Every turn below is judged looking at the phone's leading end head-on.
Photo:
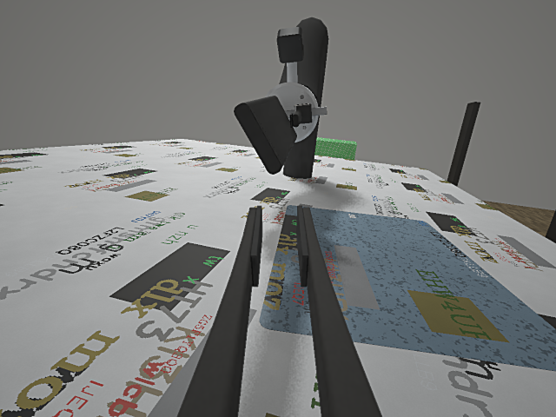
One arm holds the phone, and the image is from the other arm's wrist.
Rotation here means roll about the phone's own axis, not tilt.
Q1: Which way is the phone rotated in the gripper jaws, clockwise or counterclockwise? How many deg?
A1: 23° counterclockwise
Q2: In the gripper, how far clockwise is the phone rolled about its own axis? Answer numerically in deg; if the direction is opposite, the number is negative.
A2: -23
